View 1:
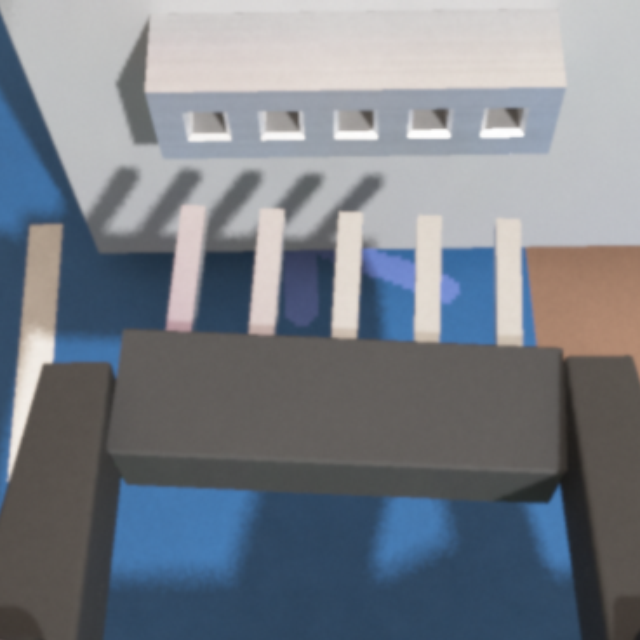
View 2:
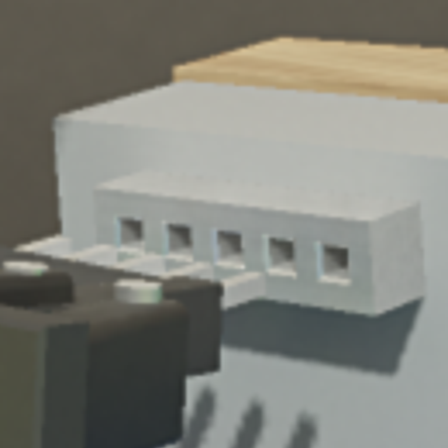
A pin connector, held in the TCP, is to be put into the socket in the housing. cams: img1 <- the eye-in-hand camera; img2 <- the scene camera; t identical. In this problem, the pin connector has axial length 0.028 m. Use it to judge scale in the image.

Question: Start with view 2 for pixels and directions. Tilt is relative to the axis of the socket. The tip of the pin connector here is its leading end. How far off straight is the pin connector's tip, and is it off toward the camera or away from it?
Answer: 3°, toward the camera

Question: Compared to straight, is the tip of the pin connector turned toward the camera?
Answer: Yes

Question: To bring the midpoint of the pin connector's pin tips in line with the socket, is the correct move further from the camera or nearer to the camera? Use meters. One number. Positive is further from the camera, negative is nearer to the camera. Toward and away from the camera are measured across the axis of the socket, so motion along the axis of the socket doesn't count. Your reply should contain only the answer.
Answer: -0.0004
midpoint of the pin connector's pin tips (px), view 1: [350, 218]
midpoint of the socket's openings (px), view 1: [356, 124]
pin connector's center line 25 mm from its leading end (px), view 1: [338, 445]
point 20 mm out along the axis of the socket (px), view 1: [359, 287]
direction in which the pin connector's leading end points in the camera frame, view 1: [0.04, -0.92, 0.39]
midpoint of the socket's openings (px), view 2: [227, 248]
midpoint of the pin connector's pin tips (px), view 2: [157, 264]
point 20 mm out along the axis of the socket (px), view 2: [121, 286]
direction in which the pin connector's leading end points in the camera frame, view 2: [0.74, -0.14, 0.66]
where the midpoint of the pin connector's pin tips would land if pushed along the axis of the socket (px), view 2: [222, 241]
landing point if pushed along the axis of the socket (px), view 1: [348, 119]

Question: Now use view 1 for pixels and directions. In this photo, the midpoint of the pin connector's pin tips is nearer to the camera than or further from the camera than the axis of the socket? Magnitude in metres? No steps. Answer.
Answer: nearer, 0.0008 m

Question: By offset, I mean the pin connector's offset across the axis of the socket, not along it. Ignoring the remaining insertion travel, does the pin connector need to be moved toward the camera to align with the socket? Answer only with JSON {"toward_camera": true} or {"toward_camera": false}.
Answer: {"toward_camera": false}

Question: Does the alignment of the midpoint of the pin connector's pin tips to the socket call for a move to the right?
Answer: yes
